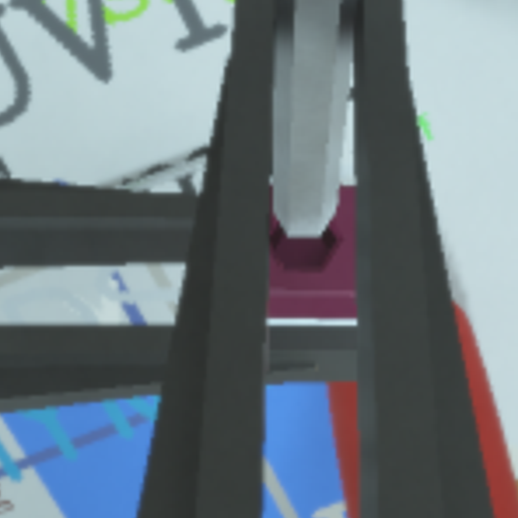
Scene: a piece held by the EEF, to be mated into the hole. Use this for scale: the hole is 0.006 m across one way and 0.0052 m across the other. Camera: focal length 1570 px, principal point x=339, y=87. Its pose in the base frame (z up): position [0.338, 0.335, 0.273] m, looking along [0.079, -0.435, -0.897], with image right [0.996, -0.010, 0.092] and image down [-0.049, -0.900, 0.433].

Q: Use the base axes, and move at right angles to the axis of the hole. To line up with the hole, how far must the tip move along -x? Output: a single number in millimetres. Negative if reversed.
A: 0.0
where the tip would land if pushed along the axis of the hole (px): x=302, y=237
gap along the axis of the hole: 6.5 mm
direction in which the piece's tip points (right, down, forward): [-0.04, 0.42, 0.91]
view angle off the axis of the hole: 19.4°
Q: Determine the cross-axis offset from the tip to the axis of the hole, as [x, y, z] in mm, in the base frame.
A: [0.0, 0.0, 0.0]
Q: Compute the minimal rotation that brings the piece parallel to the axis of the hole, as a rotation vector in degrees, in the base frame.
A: [0, 0, 0]
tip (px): x=304, y=210
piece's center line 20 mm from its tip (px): x=309, y=111
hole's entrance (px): x=302, y=237
